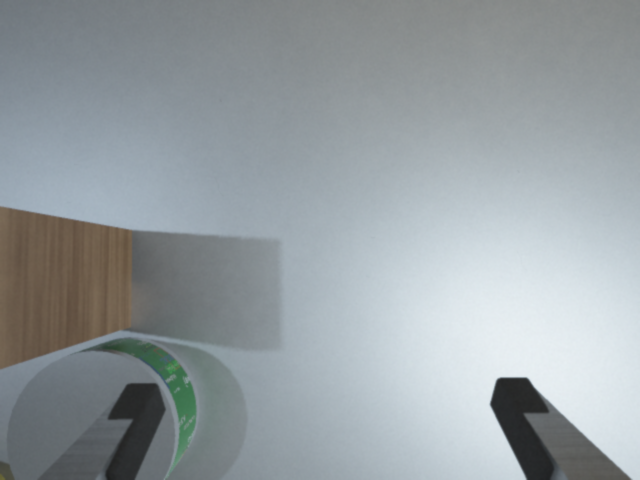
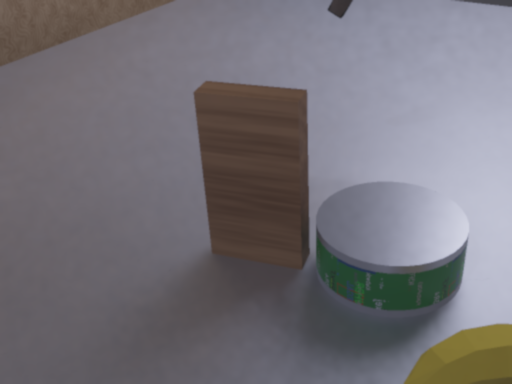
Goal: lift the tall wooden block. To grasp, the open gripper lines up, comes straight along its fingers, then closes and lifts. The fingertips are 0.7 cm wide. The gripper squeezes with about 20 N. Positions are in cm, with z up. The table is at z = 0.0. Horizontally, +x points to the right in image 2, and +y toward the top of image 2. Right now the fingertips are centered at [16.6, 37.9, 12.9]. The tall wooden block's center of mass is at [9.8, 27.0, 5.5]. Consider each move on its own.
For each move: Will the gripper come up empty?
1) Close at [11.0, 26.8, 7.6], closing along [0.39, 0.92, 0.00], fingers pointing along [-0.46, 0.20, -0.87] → No.
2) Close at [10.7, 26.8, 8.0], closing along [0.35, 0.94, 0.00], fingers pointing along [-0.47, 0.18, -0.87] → No.
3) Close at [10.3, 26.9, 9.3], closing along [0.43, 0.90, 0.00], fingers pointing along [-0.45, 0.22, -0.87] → No.
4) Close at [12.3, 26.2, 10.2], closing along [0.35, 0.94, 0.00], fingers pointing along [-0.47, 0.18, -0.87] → No.
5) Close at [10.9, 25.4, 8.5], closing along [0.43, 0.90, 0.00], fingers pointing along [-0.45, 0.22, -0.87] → No.
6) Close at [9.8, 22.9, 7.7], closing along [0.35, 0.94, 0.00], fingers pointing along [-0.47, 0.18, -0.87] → Yes.
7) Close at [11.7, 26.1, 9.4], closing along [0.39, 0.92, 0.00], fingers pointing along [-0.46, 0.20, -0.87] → No.
